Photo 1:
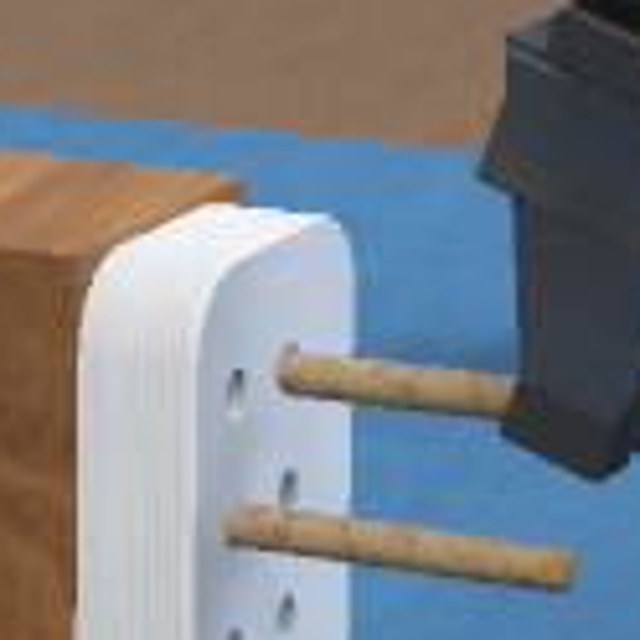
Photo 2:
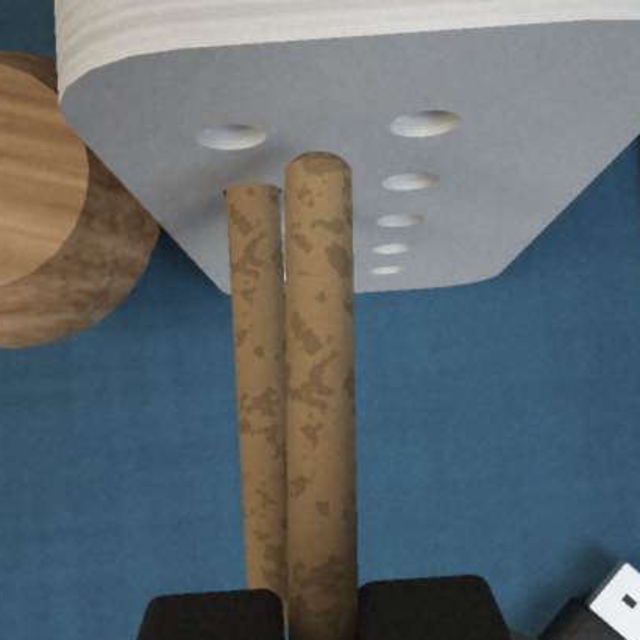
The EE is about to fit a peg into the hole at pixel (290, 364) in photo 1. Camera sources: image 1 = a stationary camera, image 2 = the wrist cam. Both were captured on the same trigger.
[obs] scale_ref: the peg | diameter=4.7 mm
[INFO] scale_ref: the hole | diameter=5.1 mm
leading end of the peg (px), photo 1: [281, 372]
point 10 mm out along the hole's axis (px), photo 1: [377, 375]
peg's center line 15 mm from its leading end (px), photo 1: [411, 387]
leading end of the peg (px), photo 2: [318, 159]
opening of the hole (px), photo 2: [424, 124]
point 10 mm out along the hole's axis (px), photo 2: [434, 262]
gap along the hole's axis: 2.4 mm
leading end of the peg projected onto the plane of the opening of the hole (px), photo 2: [316, 126]
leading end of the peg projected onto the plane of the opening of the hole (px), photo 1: [260, 369]
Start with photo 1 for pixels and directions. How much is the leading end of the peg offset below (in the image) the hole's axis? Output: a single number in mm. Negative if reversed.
1.0
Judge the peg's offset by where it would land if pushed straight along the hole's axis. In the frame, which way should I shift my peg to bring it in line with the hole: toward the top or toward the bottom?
top
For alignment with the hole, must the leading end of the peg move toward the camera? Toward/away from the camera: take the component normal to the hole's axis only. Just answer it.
no
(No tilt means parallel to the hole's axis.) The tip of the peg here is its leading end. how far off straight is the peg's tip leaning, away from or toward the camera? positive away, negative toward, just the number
+3°
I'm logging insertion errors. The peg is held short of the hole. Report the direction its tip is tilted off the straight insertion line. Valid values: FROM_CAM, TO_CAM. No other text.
FROM_CAM
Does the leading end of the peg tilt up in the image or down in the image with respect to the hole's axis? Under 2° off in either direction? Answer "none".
none
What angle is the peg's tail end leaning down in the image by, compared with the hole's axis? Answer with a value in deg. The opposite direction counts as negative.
-1
